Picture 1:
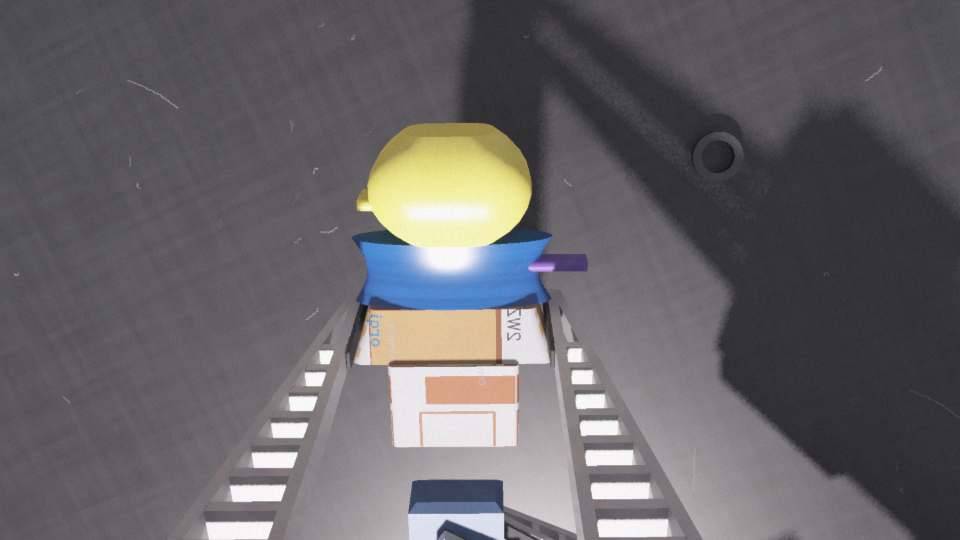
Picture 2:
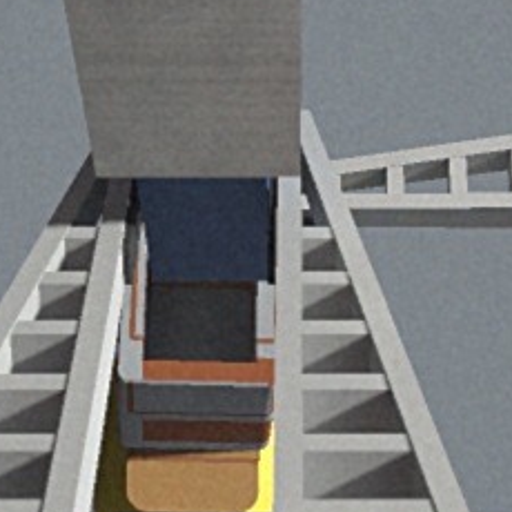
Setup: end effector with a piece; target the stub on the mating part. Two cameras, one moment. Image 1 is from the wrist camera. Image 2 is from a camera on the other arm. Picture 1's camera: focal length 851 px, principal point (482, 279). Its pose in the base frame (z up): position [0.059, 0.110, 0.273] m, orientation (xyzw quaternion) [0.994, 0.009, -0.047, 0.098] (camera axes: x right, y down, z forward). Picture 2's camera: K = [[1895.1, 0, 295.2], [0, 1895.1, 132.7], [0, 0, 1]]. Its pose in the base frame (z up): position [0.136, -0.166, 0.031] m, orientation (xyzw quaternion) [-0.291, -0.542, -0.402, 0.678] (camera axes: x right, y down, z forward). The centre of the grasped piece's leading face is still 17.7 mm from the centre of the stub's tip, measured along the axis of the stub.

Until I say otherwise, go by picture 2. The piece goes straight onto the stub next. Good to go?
Not yet. Swing the piece's back end 3.8° to the right, pivoting on its leading end. Shift the piece 2 mm to the right. Then slide it straight on.
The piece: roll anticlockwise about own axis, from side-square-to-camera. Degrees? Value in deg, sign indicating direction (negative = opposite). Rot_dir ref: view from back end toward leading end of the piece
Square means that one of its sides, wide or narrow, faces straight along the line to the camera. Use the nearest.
-1.3
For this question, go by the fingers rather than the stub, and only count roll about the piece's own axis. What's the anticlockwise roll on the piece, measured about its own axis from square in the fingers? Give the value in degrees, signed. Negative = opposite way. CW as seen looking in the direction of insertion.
0.0
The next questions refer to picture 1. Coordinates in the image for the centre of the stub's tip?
(456, 490)
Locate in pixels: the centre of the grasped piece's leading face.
(456, 426)
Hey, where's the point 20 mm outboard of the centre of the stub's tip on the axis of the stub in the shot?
(454, 424)
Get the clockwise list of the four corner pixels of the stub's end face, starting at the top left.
(419, 479), (495, 479), (495, 501), (416, 502)
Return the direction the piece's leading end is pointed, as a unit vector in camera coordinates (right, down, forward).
[0.01, 0.94, 0.35]
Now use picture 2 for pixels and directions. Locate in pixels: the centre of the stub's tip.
(214, 194)
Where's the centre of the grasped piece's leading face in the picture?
(201, 267)
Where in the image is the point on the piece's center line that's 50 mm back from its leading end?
(192, 422)
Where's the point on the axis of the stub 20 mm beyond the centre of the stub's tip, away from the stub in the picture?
(220, 272)
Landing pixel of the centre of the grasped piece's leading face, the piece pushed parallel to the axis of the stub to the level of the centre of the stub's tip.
(194, 197)
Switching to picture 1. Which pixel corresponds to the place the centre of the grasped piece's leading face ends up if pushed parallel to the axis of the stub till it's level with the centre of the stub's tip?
(458, 484)
